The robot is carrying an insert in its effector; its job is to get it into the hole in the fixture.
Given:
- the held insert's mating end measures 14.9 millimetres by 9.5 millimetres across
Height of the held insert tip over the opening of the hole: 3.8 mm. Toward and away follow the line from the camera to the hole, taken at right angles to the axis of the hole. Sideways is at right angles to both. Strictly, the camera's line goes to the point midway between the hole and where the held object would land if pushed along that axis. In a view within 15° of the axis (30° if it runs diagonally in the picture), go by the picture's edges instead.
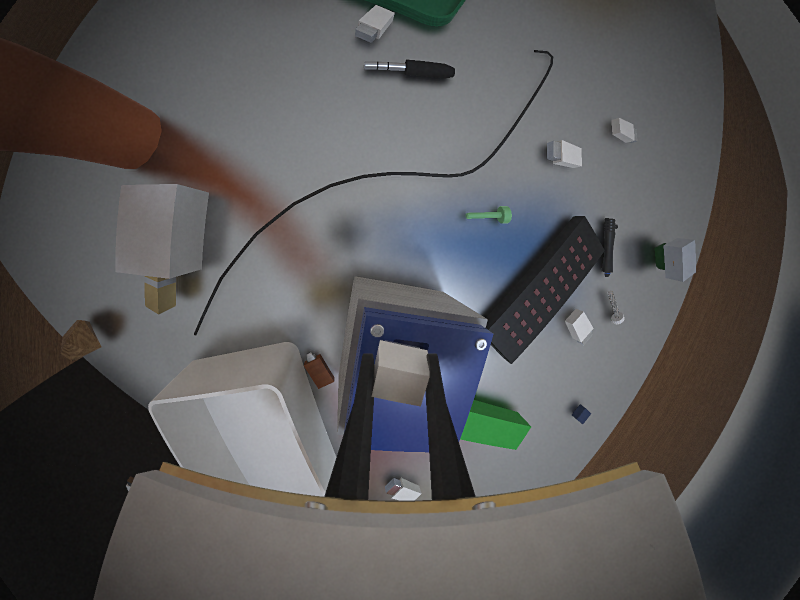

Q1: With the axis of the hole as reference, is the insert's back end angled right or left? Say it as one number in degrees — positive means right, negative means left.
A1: -8
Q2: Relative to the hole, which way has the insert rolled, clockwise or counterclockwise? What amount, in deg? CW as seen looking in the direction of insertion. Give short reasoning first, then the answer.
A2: Across its tip, its midline runs from x=383, y=350 to x=416, y=357
Matched to the hole, that would run from x=383, y=350 to x=416, y=356
So it's rolled about 2° clockwise
=> 2° clockwise
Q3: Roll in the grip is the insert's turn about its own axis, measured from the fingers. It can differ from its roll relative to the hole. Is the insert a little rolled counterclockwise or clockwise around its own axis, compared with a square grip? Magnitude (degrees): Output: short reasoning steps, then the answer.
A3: Across its tip, its midline runs from x=383, y=350 to x=416, y=357
Square in the fingers, that would run from x=383, y=353 to x=417, y=353
So it's rolled about 13° clockwise
=> 13° clockwise
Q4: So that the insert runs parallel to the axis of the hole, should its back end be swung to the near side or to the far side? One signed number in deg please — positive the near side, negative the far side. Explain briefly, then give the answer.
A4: Tip at x=400, y=353
30 mm back along its center line: x=400, y=385
If it were straight, that would be at x=416, y=388
The difference has a component of 8.9 px to the near side
At about 2.64 px/mm, that's 8.9 / 2.64 = 3.4 mm
Its back end leans asin(3.4 / 30) = 7° that way, so its tip points to the far side
=> -7
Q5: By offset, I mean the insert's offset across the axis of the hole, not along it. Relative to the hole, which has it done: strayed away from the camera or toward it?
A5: toward
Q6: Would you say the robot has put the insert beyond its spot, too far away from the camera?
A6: No
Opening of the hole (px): x=409, y=352
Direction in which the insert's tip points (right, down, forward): [0.00, -0.17, 0.99]
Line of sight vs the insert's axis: 20°
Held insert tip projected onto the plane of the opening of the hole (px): x=398, y=350
